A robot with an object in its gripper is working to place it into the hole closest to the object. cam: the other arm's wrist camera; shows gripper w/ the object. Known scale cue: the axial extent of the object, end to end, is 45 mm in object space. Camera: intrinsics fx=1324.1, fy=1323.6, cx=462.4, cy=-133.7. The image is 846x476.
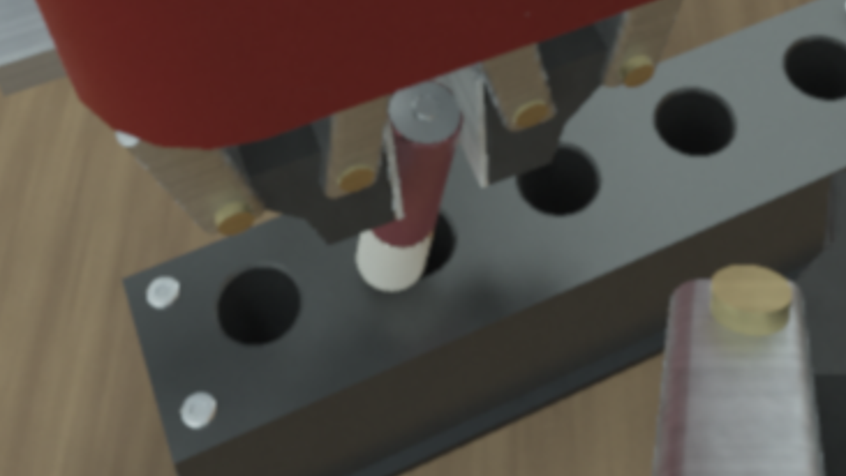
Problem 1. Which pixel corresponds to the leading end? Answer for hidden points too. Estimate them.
(390, 259)
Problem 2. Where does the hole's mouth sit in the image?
(413, 238)
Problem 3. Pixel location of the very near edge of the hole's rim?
(418, 276)
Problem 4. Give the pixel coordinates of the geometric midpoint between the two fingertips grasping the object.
(415, 140)
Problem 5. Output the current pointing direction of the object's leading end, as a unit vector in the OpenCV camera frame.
[-0.15, 0.66, 0.73]
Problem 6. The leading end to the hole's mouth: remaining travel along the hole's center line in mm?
1.0 mm
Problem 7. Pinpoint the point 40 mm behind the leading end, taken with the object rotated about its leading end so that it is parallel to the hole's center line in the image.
(367, 116)
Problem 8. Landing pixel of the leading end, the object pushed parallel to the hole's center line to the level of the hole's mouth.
(390, 262)
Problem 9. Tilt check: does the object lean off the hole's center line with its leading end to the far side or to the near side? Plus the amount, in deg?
Far side, 3.9 degrees
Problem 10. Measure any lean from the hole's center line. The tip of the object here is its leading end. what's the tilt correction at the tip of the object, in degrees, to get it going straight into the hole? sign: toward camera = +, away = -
+3.9°
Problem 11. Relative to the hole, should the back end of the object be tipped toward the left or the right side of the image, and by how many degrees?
Toward the left side, 10.0 degrees
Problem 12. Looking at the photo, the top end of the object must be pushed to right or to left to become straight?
left
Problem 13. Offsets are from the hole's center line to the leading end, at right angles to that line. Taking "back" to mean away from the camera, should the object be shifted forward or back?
back
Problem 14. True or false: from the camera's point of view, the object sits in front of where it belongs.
True
